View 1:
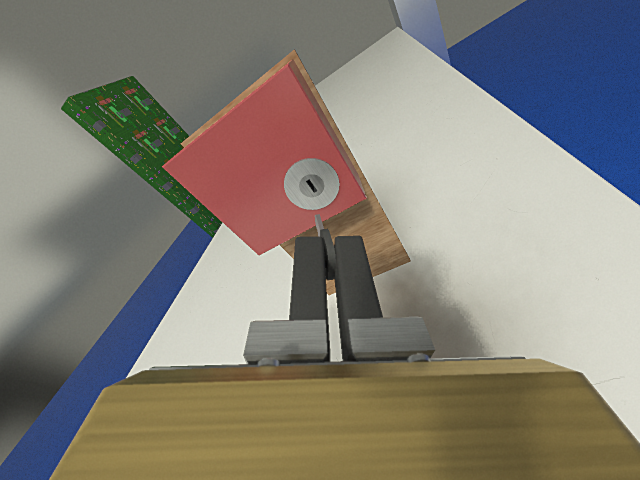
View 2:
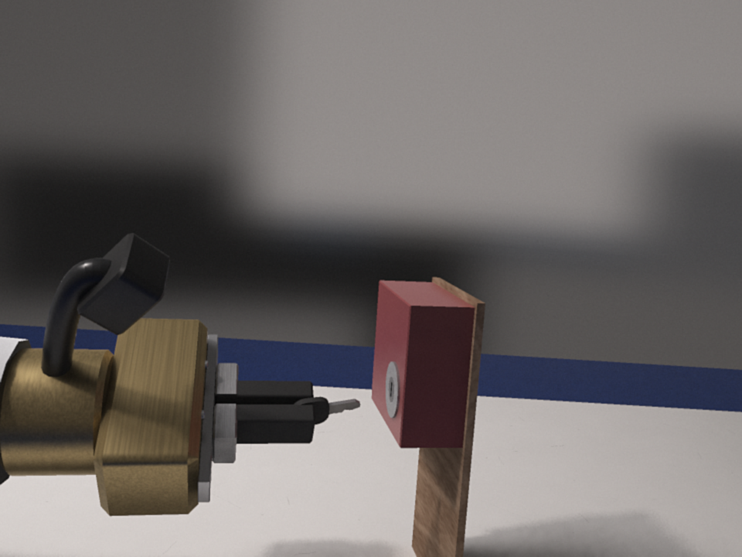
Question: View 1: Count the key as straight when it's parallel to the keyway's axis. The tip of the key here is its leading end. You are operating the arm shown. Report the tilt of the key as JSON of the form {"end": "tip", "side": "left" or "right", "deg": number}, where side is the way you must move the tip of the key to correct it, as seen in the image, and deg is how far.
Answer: {"end": "tip", "side": "right", "deg": 9}

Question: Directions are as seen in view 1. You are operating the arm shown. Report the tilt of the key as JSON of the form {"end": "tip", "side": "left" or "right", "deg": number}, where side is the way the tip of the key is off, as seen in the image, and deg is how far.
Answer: {"end": "tip", "side": "left", "deg": 9}

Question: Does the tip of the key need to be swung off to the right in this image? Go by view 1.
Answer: Yes.

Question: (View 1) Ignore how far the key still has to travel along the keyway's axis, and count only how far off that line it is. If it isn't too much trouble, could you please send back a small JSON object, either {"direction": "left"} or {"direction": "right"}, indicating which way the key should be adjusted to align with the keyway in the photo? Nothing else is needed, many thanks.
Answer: {"direction": "left"}

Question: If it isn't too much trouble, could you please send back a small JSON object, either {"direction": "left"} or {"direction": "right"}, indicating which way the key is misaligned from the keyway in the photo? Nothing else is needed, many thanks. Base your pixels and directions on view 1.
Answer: {"direction": "right"}

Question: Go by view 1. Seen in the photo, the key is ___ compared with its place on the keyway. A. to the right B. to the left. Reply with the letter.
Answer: A

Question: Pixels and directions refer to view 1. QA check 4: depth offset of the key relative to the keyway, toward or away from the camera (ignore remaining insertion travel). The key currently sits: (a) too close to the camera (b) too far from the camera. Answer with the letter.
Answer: b

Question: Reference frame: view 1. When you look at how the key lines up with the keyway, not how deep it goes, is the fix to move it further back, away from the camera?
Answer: No

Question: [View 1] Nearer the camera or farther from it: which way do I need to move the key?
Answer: Nearer the camera.

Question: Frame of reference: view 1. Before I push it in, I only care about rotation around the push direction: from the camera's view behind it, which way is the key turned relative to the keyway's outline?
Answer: Clockwise

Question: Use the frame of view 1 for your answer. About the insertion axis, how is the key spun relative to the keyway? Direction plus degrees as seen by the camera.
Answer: CW 32°

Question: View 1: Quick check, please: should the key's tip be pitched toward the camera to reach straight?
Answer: No
